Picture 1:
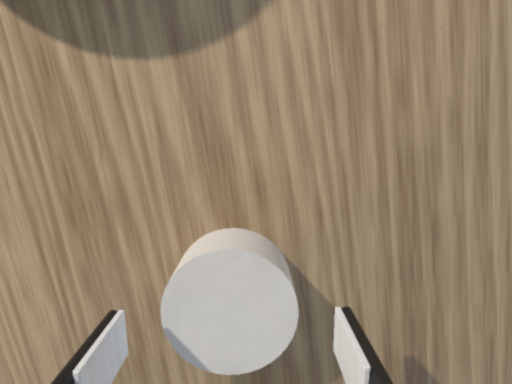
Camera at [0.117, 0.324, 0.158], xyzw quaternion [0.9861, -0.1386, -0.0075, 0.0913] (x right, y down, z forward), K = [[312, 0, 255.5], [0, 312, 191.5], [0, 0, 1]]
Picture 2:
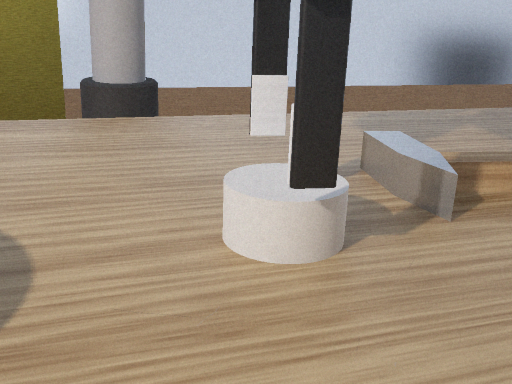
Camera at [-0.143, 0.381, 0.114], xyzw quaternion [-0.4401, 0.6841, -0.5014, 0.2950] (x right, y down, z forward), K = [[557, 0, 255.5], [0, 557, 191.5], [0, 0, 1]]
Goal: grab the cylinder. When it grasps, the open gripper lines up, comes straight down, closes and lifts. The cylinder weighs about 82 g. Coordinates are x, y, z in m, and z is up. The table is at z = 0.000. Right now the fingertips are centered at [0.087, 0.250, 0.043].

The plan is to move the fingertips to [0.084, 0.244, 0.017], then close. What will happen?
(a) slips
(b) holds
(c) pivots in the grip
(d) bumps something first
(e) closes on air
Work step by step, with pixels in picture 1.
Open fingertips: [145, 311] and [317, 309]
Their height above the table: 0.017 m
Way in: clear.
The fingers overlap it by 0.013 m from their tips.
Width at the pads: 0.061 m
Once gripped, the pads press on it head-on.
Weight: about 82 g
Center of mass: [231, 297], 0.006 m horizontally from the middle of where it's gripped
The pads can hold that.
Answer: b

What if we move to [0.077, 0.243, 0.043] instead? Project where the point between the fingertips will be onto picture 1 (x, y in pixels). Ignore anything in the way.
[214, 351]

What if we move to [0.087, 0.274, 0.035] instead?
[215, 269]
